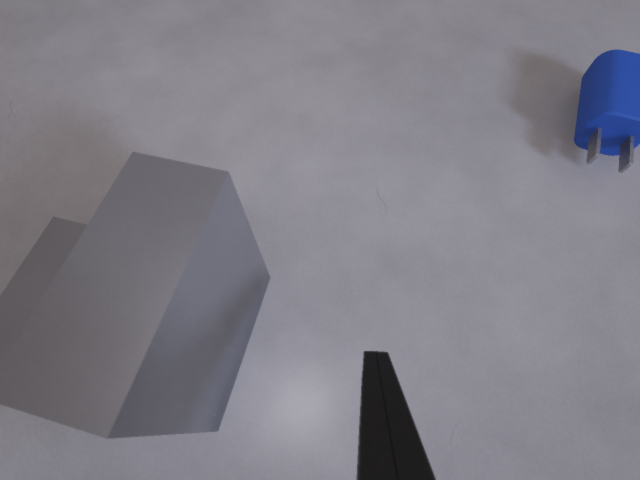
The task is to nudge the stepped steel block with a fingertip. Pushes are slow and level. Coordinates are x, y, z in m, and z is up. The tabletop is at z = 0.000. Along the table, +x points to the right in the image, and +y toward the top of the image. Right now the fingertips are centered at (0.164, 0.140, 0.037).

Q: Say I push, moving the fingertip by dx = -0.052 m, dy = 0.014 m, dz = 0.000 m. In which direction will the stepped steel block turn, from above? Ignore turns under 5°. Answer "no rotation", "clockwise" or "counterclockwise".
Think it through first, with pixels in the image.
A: The push goes from (374, 362) to (179, 308).
In the image, it goes mostly left.
The center of mass is at (152, 311). Projected to the push's height, it's at (134, 299).
The push's line passes through the center of mass.
Pushing left, through the center of mass, slides it with almost no turn.
Answer: no rotation
